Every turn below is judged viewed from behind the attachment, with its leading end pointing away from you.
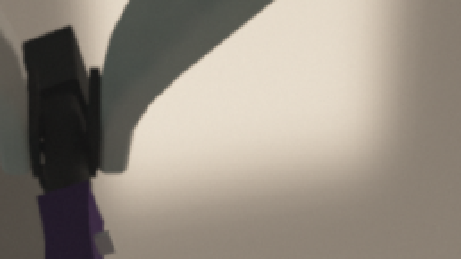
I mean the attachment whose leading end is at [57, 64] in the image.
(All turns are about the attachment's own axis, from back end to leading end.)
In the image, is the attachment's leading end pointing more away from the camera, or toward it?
away
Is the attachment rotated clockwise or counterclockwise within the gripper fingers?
counterclockwise
